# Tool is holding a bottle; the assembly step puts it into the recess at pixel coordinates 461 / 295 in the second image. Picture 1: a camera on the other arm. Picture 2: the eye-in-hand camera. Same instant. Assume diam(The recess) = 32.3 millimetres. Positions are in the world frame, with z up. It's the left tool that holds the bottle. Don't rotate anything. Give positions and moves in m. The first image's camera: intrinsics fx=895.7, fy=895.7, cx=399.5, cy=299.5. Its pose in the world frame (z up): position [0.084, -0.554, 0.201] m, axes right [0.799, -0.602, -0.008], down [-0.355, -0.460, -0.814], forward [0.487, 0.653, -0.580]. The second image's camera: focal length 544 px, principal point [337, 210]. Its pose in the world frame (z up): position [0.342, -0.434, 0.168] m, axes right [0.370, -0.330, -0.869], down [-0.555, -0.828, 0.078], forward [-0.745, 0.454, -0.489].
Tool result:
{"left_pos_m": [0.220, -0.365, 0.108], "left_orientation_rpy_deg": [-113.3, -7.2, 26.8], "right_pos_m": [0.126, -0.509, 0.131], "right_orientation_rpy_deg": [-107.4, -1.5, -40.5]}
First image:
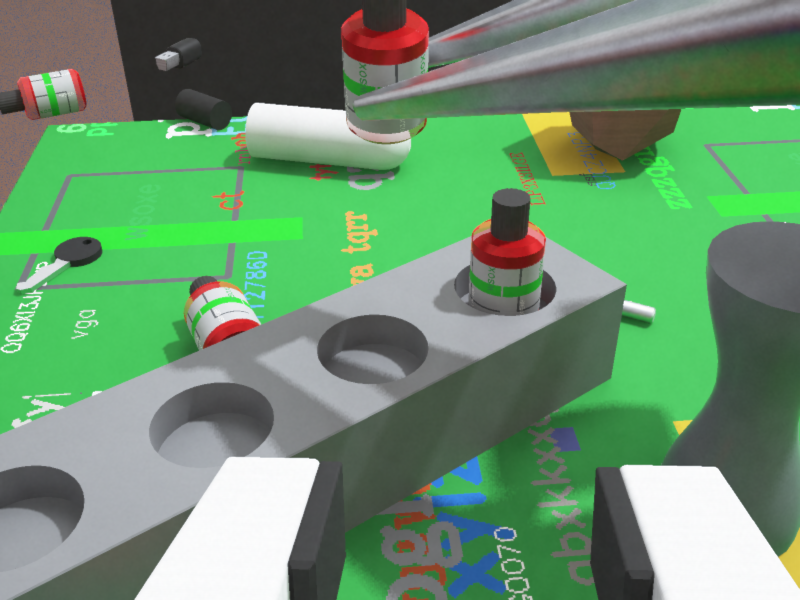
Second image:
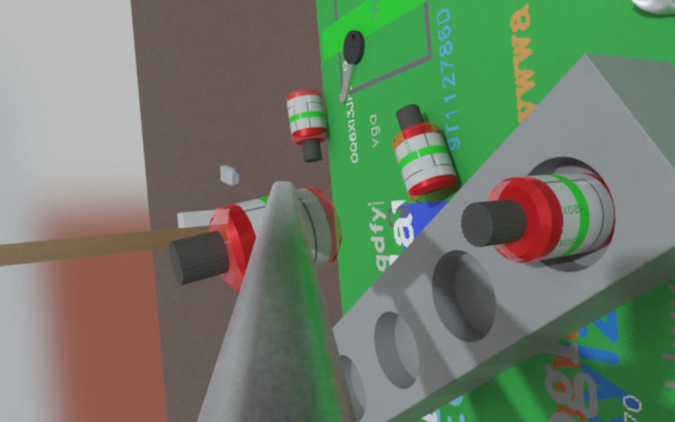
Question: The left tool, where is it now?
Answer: [0.220, -0.365, 0.108]
